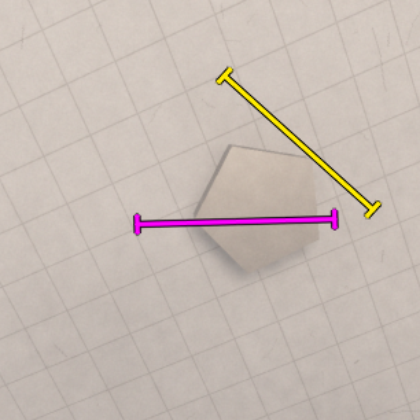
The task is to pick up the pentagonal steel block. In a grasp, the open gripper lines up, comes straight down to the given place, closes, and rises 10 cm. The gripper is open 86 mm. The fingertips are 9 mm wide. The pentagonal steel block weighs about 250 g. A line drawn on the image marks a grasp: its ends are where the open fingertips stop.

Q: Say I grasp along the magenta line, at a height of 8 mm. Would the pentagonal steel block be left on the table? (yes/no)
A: no
